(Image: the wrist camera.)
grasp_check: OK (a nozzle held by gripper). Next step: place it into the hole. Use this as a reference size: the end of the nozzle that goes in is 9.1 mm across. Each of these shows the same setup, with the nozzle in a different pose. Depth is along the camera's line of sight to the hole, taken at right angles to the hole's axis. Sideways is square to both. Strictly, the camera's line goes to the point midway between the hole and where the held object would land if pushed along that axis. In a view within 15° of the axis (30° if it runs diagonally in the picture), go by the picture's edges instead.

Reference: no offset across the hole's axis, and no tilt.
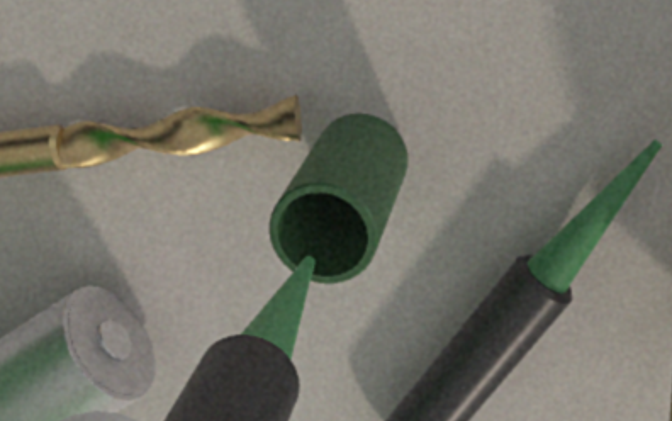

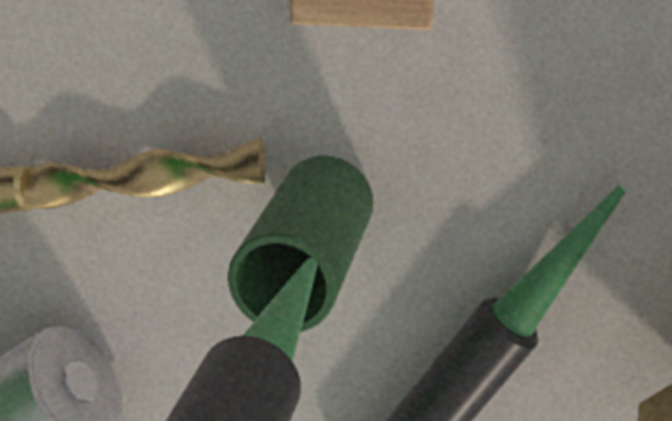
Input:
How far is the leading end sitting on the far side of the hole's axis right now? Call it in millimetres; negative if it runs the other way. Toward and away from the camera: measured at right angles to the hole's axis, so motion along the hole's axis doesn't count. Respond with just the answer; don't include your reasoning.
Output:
-8.9

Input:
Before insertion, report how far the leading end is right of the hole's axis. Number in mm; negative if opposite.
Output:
+2.7

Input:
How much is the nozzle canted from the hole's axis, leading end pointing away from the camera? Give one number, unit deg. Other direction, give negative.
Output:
0
